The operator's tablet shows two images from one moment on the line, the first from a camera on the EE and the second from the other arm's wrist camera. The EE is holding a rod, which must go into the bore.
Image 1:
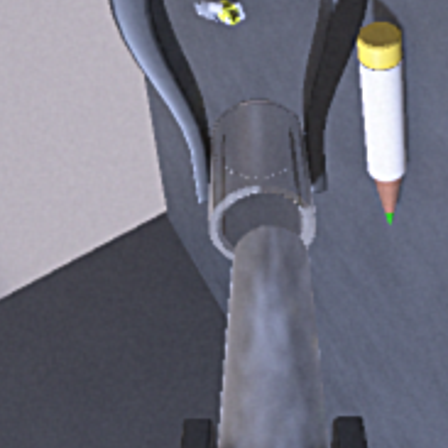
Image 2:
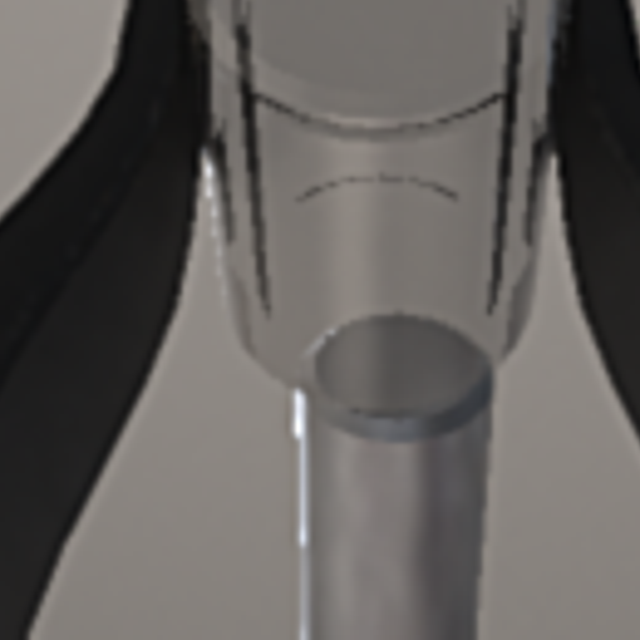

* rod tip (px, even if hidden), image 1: (270, 257)
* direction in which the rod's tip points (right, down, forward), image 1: [-0.01, -0.34, 0.94]
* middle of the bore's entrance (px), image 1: (262, 227)
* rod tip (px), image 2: (396, 364)
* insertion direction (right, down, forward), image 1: [-0.05, -0.60, 0.80]
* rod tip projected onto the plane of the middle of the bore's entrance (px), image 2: (398, 291)
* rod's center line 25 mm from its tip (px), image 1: (271, 311)
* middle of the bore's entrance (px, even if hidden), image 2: (379, 279)
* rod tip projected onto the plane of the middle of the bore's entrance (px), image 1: (268, 223)
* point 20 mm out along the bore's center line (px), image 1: (265, 285)

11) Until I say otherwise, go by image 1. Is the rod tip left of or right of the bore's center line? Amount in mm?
1.5 mm right

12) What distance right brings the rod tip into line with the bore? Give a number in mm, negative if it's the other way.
-1.5
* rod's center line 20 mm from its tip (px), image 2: (393, 511)

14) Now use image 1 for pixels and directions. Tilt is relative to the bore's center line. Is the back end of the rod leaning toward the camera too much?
Yes

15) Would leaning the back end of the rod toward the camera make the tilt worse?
Yes

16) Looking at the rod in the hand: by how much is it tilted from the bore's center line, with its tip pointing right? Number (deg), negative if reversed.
+1

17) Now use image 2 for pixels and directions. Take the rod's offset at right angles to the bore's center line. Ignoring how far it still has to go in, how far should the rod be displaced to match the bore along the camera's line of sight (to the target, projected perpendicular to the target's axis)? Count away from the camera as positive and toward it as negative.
+1.3 mm

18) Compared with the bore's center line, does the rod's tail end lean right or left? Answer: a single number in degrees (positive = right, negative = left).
0
